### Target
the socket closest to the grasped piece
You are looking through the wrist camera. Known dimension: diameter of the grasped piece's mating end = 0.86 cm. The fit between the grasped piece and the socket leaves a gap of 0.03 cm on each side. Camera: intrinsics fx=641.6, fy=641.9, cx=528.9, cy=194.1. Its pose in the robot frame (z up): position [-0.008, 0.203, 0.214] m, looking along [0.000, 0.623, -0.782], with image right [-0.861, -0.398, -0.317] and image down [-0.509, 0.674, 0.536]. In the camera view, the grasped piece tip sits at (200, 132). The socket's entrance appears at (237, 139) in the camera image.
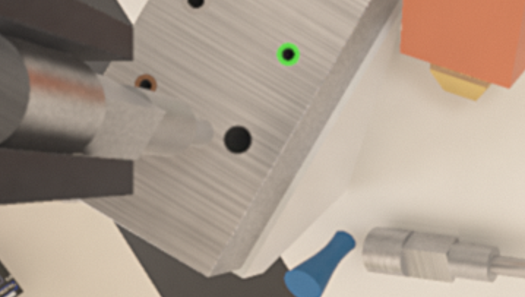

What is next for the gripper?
It's lined up and straight, so push it straight in.
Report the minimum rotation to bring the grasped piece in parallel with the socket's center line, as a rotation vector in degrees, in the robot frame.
[0, 0, 0]
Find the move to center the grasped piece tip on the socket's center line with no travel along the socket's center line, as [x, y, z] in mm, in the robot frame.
[0.0, 0.0, 0.0]
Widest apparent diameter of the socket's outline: 27 px
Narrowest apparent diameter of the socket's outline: 27 px
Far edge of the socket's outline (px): (224, 137)
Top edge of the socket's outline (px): (240, 126)
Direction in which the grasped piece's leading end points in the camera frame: [0.00, 0.00, 1.00]
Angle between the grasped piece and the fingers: 0.0 degrees
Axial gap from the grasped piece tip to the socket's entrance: 24.7 mm
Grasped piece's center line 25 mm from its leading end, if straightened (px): (150, 123)
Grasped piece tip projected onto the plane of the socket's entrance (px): (237, 139)
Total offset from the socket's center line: 0.0 mm
